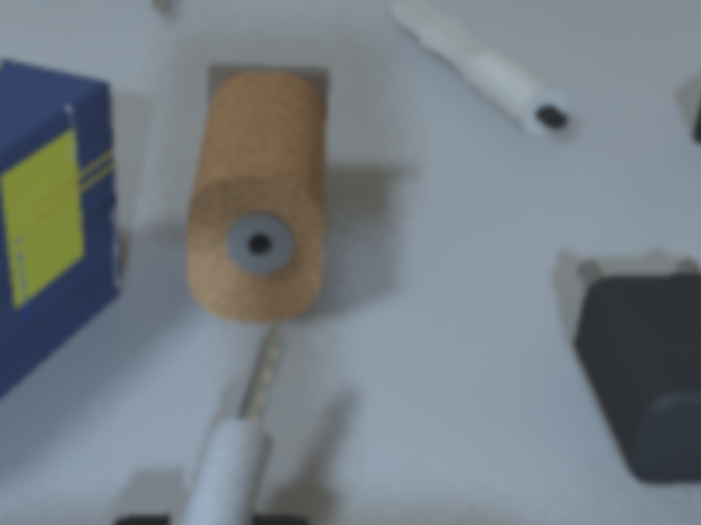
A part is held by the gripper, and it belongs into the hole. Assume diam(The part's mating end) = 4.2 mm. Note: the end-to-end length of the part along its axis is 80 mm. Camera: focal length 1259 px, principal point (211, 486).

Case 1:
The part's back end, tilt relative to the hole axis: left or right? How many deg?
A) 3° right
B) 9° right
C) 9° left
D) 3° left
C

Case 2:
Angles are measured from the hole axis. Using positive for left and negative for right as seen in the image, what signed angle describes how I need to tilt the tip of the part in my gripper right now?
9°

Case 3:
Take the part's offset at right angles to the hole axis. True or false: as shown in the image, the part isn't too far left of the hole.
True

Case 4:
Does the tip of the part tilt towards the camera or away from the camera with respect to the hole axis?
Towards

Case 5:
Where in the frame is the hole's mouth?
(259, 244)

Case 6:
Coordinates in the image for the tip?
(282, 317)

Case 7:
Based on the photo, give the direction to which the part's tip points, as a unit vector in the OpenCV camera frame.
[0.24, -0.72, 0.65]

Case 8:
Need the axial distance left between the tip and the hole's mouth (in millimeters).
27 mm

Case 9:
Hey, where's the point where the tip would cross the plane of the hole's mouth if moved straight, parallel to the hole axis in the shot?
(287, 238)
